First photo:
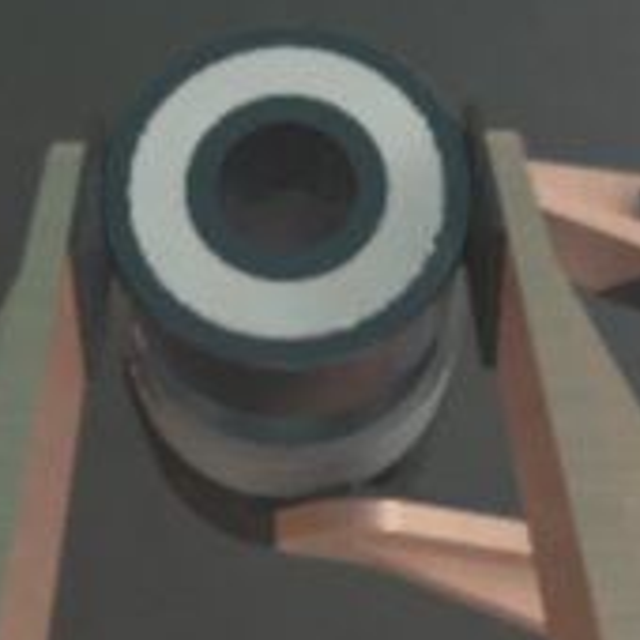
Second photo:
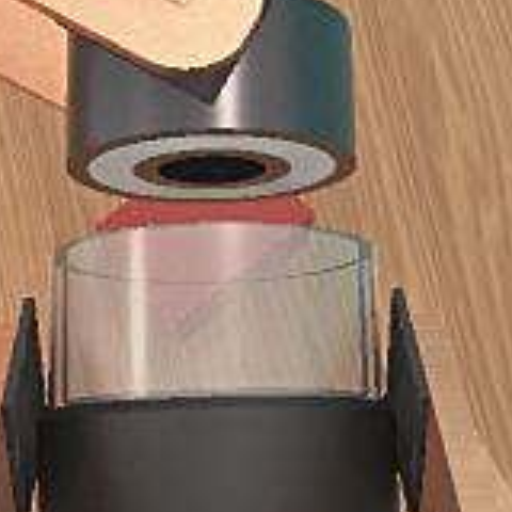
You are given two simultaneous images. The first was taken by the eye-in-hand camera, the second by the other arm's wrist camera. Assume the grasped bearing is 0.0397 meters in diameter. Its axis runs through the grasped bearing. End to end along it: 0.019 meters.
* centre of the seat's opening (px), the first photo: (289, 285)
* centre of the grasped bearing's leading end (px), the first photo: (288, 250)
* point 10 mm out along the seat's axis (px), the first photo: (289, 257)
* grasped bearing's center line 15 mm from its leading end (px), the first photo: (286, 200)
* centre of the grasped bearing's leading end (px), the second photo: (212, 170)
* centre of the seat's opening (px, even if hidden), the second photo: (213, 256)
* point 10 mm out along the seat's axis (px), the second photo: (211, 184)
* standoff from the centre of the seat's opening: 12.1 mm
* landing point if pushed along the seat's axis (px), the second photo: (213, 257)
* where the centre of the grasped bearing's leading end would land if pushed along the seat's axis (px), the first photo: (289, 284)
